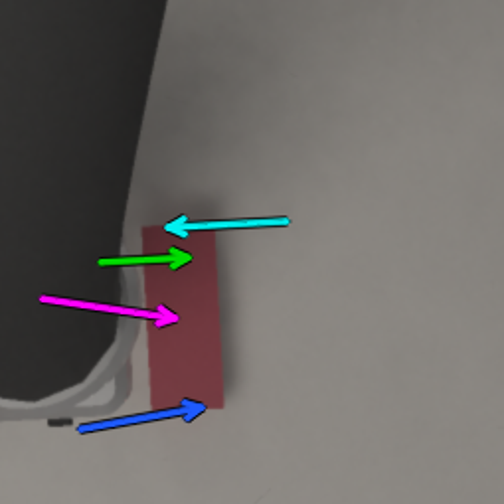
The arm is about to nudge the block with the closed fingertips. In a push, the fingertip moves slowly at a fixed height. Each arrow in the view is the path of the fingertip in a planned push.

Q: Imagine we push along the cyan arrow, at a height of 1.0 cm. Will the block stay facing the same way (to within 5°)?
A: No
